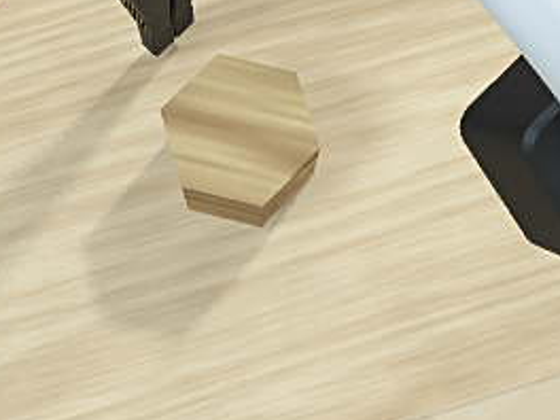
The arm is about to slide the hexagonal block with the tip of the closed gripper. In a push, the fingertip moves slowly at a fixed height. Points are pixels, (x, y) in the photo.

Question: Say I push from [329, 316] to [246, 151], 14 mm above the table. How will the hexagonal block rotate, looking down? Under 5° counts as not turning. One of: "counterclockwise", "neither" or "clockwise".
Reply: neither

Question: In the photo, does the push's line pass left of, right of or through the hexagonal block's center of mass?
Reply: Through it

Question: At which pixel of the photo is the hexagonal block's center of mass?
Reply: [240, 143]

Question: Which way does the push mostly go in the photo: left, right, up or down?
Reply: up
